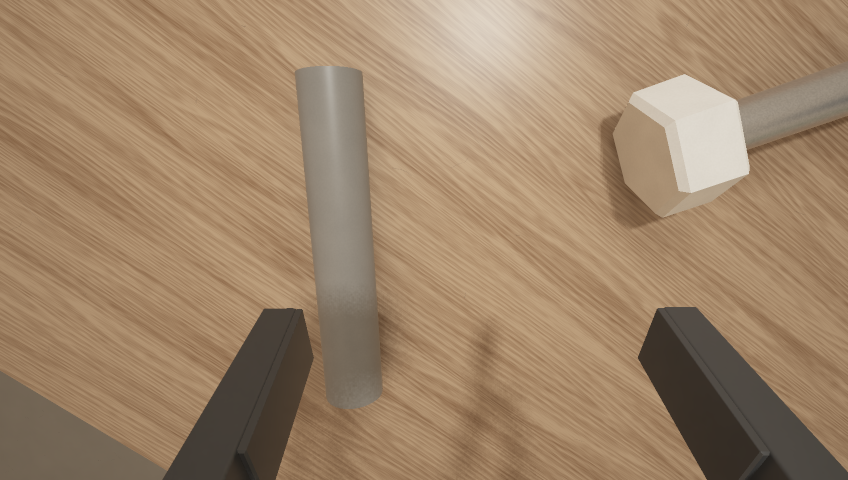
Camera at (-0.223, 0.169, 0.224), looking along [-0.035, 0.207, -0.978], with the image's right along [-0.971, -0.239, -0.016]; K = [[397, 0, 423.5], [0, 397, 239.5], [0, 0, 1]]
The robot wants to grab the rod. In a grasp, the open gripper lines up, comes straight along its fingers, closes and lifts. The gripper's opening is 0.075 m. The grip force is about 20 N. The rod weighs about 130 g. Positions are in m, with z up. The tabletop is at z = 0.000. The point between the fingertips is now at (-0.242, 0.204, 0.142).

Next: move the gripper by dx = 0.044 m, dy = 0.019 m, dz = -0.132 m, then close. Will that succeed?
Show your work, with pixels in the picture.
Open fingertips: (296, 241) and (430, 240)
Their height above the table: 0.009 m
Way in: clear.
The fingers overlap it by 0.027 m from their tips.
Width at the pads: 0.032 m
Once gripped, the pads press on it head-on.
Weight: about 130 g
Center of mass: (343, 245)
The pads can hold that.
Answer: Yes.
